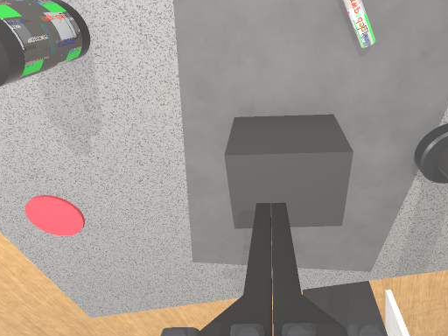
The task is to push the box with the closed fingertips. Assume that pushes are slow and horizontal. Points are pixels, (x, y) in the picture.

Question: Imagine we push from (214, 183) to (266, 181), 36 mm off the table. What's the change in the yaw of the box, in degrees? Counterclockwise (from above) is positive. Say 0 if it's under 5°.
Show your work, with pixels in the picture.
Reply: In the picture, it goes mostly right.
The center of mass is at (285, 169).
The push's line passes below the center of mass.
Pushing right, below the center of mass, turns it counterclockwise.
Answer: 14
